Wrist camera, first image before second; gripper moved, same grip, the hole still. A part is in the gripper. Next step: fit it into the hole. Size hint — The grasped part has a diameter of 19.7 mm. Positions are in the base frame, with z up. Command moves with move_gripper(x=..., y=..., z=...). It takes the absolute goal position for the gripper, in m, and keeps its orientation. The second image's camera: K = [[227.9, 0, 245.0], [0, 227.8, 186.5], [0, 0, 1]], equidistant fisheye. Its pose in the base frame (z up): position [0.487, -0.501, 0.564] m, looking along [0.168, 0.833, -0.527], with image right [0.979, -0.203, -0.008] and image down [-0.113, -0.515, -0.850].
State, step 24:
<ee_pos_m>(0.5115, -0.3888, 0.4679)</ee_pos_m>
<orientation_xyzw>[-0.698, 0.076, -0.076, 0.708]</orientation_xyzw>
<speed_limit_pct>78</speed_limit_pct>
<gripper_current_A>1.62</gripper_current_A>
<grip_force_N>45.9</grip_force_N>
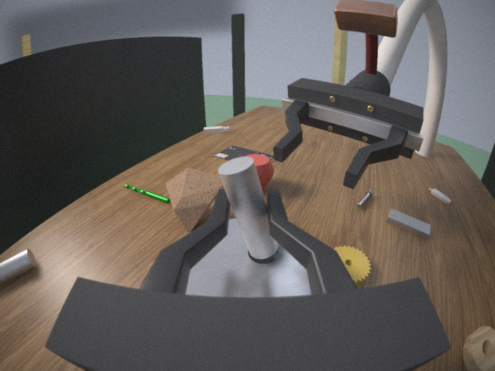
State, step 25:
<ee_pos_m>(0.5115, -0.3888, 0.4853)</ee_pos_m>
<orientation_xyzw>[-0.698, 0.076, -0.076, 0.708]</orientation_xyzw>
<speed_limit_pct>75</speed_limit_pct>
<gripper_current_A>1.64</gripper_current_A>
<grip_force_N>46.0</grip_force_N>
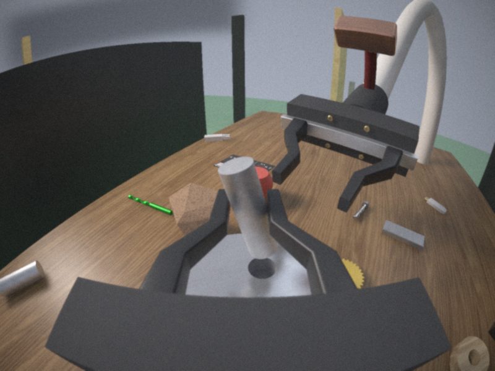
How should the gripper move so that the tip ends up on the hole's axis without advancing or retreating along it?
move_gripper(x=0.5115, y=-0.3887, z=0.4853)

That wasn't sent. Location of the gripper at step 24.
(0.5115, -0.3888, 0.4679)

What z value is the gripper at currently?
0.4853 m
